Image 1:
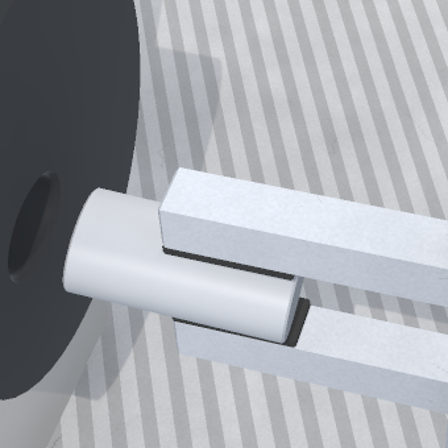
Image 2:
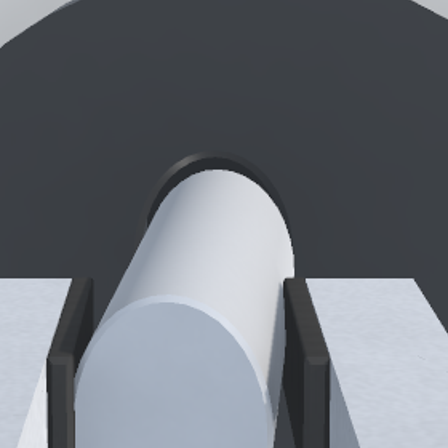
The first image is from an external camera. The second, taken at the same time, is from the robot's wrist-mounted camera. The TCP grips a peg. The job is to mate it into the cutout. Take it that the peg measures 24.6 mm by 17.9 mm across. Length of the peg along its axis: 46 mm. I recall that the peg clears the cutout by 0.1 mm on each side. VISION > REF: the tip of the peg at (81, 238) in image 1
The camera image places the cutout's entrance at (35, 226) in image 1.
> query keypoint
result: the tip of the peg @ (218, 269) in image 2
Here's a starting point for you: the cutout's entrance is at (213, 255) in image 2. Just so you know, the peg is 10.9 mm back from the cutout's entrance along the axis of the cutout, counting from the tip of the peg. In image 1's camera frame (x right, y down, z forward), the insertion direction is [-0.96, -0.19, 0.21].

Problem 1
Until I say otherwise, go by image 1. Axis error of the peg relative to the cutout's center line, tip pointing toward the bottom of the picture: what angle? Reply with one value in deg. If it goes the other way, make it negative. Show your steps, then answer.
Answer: Tip at (81, 238)
30 mm back along its center line: (221, 271)
If it were straight, that would be at (218, 267)
The difference has a component of 3.4 px toward the bottom of the picture
At about 4.91 px/mm, that's 3.4 / 4.91 = 0.7 mm
Its rear end leans asin(0.7 / 30) = 1° that way, so its tip points toward the top of the picture
Answer: -1
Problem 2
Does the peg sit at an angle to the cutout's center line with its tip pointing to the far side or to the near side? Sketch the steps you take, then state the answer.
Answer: If it were straight, the peg would be seen about 71° from end-on
It's seen about 78° from end-on
Its rear end leans 78 - 71 = 7° to the far side, so its tip points to the near side
Answer: Near side
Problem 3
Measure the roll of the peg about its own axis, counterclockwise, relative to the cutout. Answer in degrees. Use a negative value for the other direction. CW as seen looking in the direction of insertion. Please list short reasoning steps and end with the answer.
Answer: Across its tip, its midline runs from (63, 281) to (98, 197)
Matched to the cutout, that would run from (63, 281) to (98, 198)
So it's rolled about 1° counterclockwise
Answer: 1
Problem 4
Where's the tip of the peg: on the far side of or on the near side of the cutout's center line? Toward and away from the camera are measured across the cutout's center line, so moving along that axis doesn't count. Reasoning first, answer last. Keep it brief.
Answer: Image 1: tip at (81, 238), cutout at (35, 226)
Image 2: tip at (218, 269), cutout at (213, 255)
Let g be the gap along the axis, d the offset away from image 1's camera, and s the offset downward in image 1
s ≈ 0.5 mm
In image 1 it looks 9.8 mm out along the axis: 0.93 g + 0.36 d = 9.8
In image 2 it looks 0.5 mm across the axis (right is positive): -0.84 d - 0.55 s = 0.5
Solving: g = 10.9 mm, d = -0.9 mm
Answer: Near side
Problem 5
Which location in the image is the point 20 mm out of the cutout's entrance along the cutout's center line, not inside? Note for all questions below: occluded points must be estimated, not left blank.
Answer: (124, 245)
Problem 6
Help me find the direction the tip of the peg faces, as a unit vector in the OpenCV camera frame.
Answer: [-0.97, -0.22, 0.09]
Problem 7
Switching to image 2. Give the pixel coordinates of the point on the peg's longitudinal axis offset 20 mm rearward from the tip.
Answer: (201, 327)
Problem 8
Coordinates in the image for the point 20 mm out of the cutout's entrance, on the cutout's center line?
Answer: (216, 297)
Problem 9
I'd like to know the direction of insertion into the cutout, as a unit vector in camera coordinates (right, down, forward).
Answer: [0.00, -0.15, 0.99]
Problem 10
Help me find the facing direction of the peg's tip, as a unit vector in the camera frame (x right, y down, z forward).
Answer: [0.11, -0.20, 0.97]
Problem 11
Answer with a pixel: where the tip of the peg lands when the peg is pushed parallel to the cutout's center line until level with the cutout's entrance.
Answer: (217, 247)
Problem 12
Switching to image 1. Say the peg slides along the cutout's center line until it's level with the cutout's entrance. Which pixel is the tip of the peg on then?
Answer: (33, 228)
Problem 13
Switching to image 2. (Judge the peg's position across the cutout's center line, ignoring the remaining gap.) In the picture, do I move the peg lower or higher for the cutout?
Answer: Move it lower in the picture.
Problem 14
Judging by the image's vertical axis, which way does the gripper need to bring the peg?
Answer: Down
